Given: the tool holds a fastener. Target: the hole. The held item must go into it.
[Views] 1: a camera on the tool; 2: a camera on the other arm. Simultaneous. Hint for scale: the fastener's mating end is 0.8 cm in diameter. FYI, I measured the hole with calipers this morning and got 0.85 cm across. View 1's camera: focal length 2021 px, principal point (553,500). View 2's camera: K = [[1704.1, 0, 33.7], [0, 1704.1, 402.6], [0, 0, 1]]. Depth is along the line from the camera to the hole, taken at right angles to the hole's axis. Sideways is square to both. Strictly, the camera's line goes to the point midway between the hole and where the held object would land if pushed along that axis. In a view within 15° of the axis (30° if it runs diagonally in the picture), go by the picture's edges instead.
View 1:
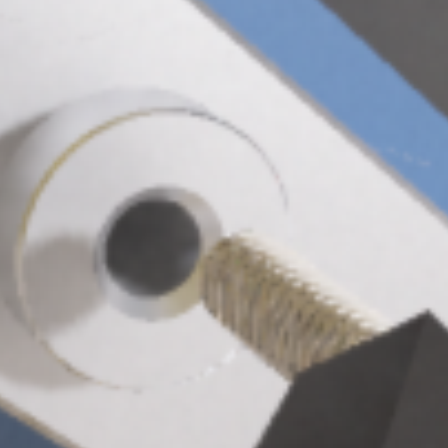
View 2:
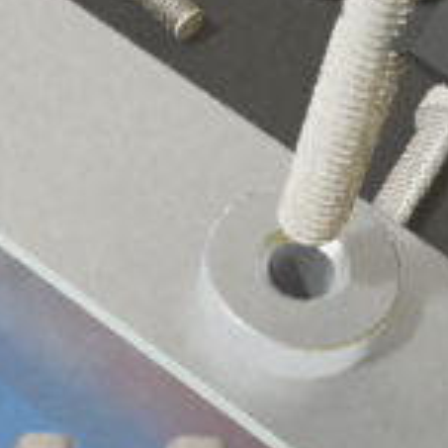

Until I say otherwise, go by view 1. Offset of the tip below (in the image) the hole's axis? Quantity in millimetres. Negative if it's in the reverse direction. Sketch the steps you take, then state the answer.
Tip at (242,277), hole at (160,254)
Gap along the axis ≈ 12.3 mm
Pushed straight in, it lands at (179,229)
Its miss has a component of 21.1 px up in the image
Scale that way ≈ 11.63 px/mm
Offset = 21.1 / 11.63 = 1.8 mm
=> -1.8
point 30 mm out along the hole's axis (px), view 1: (325,387)
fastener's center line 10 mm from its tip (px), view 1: (299,322)
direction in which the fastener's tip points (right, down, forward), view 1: [-0.54, -0.41, 0.74]
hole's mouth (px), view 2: (303,264)
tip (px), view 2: (311,219)
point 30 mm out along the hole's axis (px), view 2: (358,109)
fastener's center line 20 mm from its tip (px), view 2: (348,109)
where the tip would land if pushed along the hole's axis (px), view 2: (291,277)

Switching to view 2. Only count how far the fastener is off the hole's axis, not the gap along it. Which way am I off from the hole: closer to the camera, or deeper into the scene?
Closer to the camera.

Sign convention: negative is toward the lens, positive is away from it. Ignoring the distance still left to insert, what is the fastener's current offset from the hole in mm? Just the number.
-2.4
